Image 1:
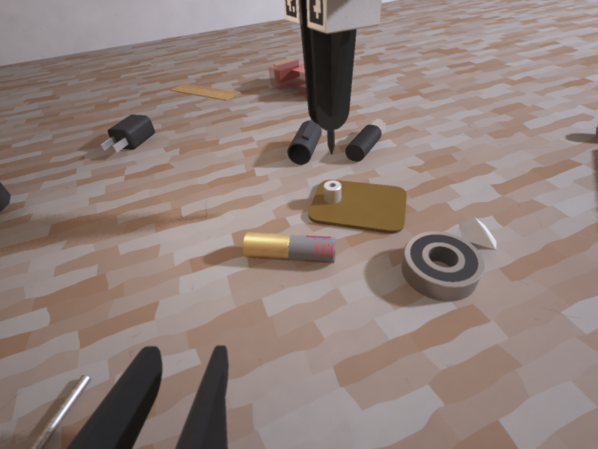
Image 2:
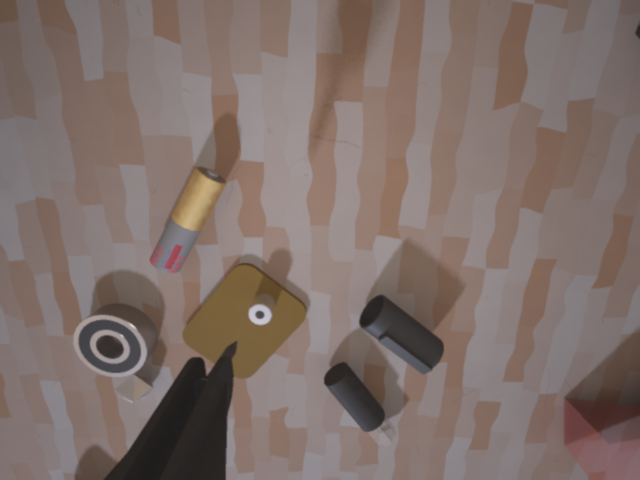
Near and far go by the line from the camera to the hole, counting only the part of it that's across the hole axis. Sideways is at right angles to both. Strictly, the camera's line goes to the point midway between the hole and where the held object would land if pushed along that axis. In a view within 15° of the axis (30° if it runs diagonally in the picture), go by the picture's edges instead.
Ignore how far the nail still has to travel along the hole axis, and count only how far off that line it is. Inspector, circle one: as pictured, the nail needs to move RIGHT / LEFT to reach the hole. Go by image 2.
Right
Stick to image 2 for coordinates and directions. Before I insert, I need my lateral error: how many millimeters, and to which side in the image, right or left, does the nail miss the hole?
4.7 mm, left
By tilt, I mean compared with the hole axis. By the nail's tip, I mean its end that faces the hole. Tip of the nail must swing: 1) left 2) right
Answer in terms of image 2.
1
